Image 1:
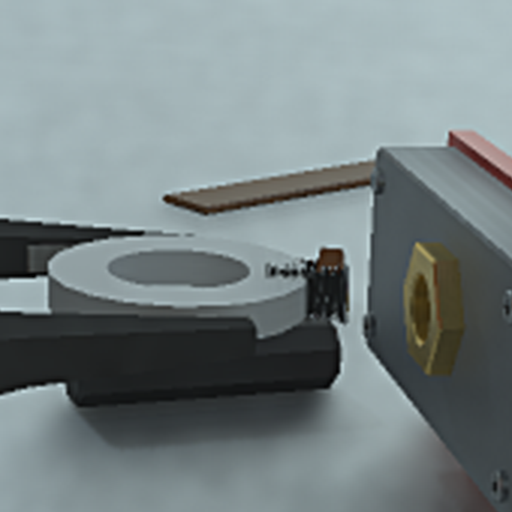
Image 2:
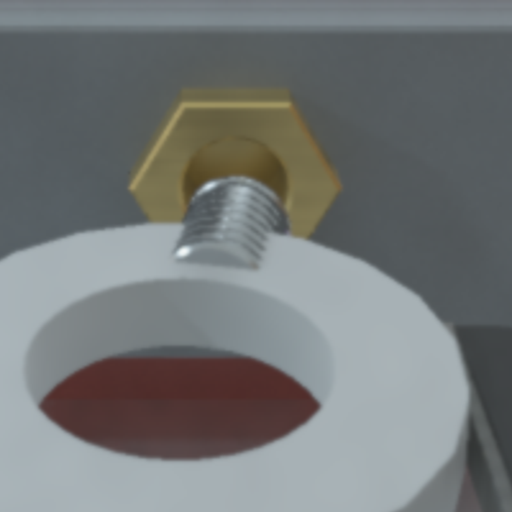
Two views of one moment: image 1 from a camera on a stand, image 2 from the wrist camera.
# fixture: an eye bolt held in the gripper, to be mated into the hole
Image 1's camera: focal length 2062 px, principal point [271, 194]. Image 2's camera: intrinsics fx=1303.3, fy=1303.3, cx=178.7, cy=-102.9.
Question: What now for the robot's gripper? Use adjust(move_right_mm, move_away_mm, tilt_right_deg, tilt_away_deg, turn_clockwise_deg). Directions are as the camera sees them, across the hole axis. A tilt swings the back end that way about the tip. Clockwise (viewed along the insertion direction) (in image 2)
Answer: adjust(0.0, 2.4, 12, 1, 0)
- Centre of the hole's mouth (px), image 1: [419, 308]
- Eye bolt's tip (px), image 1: [348, 294]
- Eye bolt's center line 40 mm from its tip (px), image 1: [89, 283]
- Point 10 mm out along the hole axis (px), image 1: [357, 309]
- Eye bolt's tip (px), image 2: [239, 224]
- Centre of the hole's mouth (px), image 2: [235, 190]
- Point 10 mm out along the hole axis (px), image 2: [240, 239]
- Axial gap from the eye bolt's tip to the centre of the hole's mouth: 11.6 mm
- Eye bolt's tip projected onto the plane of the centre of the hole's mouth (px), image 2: [233, 168]
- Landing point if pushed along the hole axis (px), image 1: [420, 293]
